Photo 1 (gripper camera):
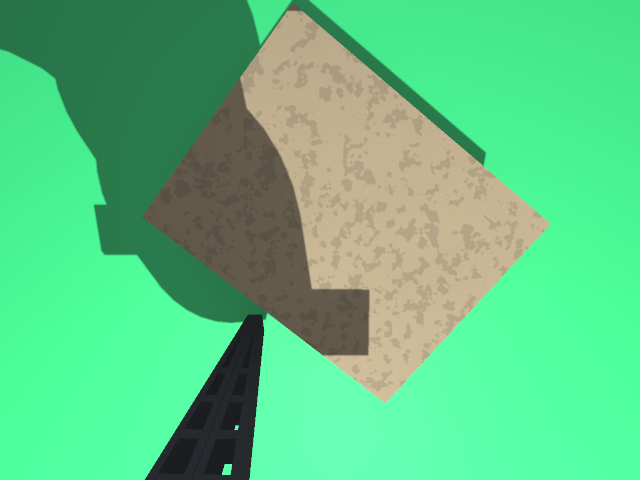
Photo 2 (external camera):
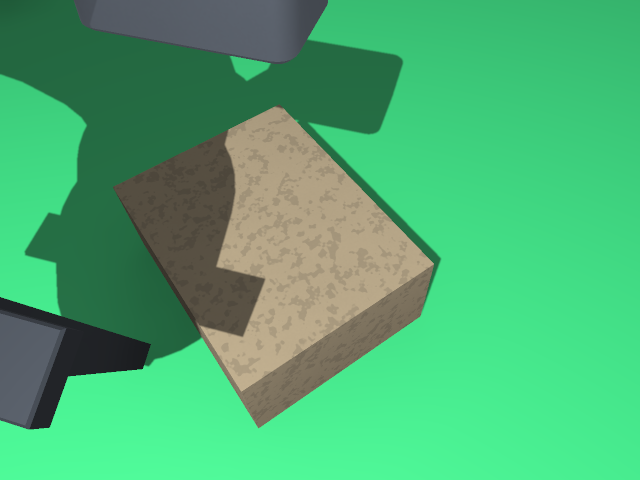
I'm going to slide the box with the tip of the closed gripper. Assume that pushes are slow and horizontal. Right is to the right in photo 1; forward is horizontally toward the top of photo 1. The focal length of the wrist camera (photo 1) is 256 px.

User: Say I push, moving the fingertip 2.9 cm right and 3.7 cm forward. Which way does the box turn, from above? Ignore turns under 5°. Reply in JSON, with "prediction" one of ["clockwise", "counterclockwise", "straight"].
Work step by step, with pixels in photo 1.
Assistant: The push goes from [256, 322] to [318, 243].
In photo 1, it goes mostly up.
The center of mass is at [339, 218].
The push's line passes through the center of mass.
Pushing up, through the center of mass, slides it with almost no turn.
Answer: {"prediction": "straight"}

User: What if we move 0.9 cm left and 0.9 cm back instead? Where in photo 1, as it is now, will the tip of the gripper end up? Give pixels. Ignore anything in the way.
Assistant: [238, 340]

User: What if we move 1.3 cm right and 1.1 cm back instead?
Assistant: [284, 344]

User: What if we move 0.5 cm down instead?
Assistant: [258, 318]
